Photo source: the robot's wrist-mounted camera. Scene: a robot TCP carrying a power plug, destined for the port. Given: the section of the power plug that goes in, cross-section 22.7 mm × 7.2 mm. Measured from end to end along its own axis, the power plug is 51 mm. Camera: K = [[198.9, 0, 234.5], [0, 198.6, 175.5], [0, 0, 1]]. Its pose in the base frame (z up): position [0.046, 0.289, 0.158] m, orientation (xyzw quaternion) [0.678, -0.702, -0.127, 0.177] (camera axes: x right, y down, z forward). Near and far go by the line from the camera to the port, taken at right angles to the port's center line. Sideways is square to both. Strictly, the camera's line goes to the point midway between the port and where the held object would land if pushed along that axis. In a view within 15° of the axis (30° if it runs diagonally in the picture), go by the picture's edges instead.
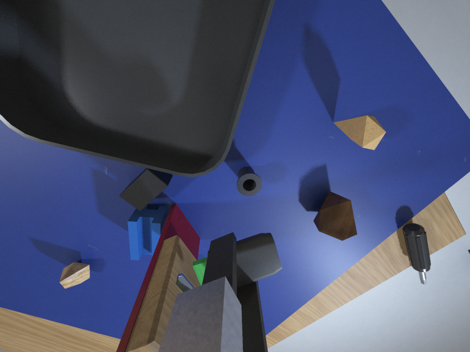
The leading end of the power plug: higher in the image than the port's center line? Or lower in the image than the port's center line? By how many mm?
4.0 mm higher
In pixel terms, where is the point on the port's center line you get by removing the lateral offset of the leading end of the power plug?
x=198, y=285
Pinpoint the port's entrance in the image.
x=188, y=288
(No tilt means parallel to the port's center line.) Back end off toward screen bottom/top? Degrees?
Toward screen bottom, 2°
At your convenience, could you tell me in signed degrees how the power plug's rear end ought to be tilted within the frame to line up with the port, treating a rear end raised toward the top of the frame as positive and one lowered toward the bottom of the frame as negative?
+2°
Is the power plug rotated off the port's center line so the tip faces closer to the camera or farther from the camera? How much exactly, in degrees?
9° closer
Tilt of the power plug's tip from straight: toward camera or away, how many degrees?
Toward, 9°
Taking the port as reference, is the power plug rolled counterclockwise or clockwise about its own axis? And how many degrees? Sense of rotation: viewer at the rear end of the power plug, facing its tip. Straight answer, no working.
11° clockwise
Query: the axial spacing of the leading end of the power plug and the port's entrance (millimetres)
7.0
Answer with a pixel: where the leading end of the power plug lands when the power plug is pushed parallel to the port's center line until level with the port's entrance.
x=189, y=281
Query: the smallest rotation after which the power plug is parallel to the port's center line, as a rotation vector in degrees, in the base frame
[-4, -2, 8]
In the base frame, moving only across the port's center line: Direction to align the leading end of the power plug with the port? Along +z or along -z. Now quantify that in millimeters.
5.1 mm +z
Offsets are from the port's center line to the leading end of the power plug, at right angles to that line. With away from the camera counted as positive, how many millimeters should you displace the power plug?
-3.1 mm
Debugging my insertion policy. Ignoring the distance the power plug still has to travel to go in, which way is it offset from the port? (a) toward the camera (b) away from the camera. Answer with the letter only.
b
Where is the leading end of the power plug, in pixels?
x=198, y=277
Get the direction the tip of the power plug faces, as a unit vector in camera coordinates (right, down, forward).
[-0.95, 0.31, -0.03]
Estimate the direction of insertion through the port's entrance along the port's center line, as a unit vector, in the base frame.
[-0.39, 0.92, 0.00]
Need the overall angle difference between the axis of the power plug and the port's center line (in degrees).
9
